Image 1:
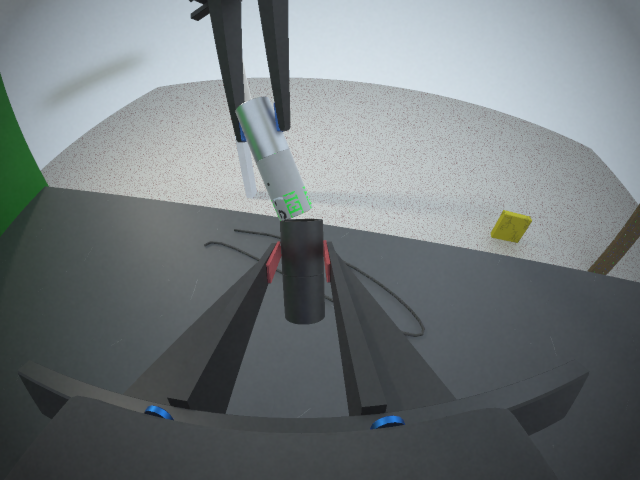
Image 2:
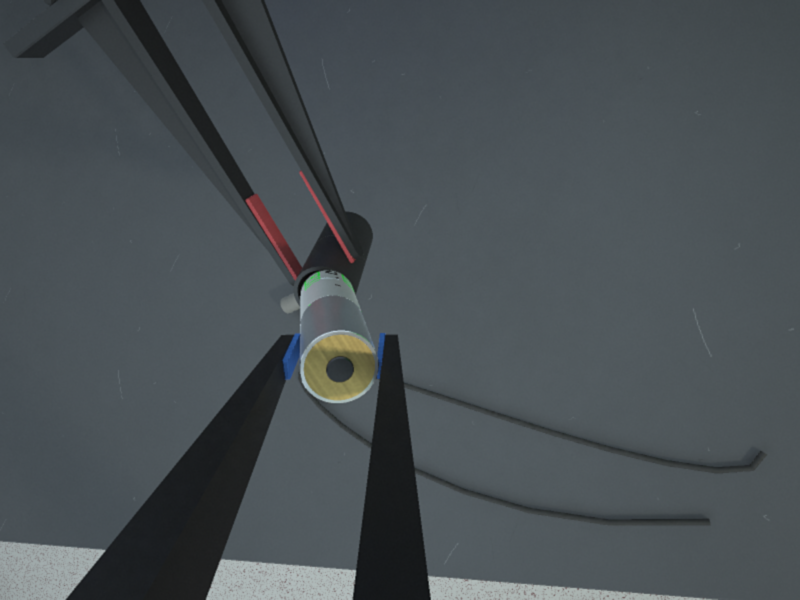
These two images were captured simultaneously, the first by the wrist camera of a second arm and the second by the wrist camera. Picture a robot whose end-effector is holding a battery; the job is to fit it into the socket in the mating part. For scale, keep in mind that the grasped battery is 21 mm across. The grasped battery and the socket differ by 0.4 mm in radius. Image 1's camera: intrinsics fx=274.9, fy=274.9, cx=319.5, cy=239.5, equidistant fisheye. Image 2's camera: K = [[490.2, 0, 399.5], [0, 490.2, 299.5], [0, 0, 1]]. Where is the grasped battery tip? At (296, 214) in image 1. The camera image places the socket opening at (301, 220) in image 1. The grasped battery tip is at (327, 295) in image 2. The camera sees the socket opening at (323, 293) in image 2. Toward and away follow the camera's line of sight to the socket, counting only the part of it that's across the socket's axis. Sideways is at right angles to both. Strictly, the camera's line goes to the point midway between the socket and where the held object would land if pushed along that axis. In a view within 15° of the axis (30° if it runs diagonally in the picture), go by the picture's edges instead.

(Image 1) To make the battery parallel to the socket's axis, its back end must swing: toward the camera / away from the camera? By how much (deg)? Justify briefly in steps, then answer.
If it were straight, the battery would be seen about 87° from end-on
It's seen about 83° from end-on
Its back end leans 87 - 83 = 4° toward the camera, so its tip points away from the camera
=> Away, 4 degrees
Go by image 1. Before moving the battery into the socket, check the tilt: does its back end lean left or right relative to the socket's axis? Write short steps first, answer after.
Tip at (296, 214)
50 mm back along its center line: (264, 134)
If it were straight, that would be at (294, 129)
The difference has a component of 30.2 px left
At about 1.72 px/mm, that's 30.2 / 1.72 = 17.6 mm
Its back end leans asin(17.6 / 50) = 21° that way, so its tip points right
=> Left
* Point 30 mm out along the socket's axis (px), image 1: (300, 168)
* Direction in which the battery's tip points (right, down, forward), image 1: [0.36, 0.90, 0.23]
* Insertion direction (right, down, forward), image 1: [0.02, 0.99, 0.14]
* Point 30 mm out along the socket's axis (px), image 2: (305, 336)
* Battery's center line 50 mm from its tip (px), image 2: (335, 341)
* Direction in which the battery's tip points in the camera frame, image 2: [-0.19, -0.28, 0.94]
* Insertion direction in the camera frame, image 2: [0.08, -0.52, 0.85]
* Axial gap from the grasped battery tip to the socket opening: 3.6 mm
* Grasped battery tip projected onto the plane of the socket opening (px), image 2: (329, 291)
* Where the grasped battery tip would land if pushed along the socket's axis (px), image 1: (296, 220)
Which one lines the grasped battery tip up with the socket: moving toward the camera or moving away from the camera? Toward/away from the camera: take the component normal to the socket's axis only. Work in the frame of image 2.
Away
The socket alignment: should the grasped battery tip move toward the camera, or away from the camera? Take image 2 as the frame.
Away
